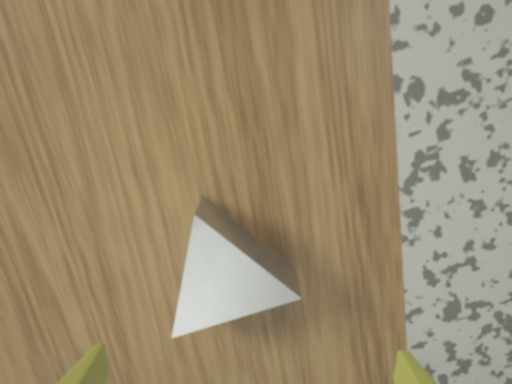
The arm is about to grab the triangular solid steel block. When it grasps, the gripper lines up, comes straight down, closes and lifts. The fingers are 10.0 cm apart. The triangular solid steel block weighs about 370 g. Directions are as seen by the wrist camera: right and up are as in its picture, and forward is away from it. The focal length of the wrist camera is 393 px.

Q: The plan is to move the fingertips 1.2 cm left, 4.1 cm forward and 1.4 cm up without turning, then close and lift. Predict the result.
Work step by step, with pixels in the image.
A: Open fingertips: [115, 289] and [337, 294]
Their height above the table: 2.9 cm
Way in: clear.
Between the pads: nothing. They close 0.3 cm short of it.
Answer: The fingers miss it, and close on air.
